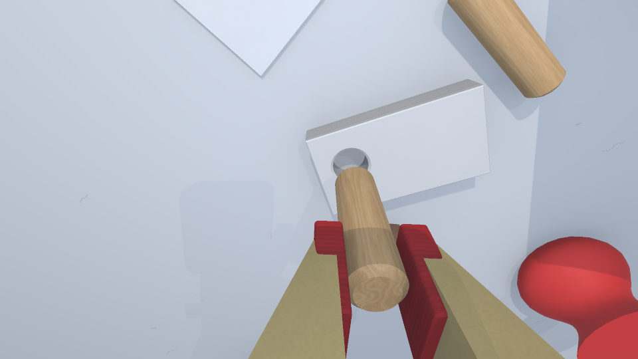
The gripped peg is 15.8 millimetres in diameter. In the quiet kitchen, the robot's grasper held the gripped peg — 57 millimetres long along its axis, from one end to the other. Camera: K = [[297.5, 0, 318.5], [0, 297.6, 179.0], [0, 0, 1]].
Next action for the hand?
It's lined up and straight, so guide it straight in.
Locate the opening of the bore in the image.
[350, 166]
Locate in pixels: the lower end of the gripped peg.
[354, 182]
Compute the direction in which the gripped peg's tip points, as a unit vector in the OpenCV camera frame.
[0.01, -0.46, 0.89]
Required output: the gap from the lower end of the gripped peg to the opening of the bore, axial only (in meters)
0.0153 m
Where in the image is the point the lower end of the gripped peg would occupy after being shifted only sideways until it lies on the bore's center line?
[354, 182]
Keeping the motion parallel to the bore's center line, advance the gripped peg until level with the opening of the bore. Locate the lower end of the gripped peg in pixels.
[350, 166]
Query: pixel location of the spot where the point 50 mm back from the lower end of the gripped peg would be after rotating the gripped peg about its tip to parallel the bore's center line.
[373, 274]
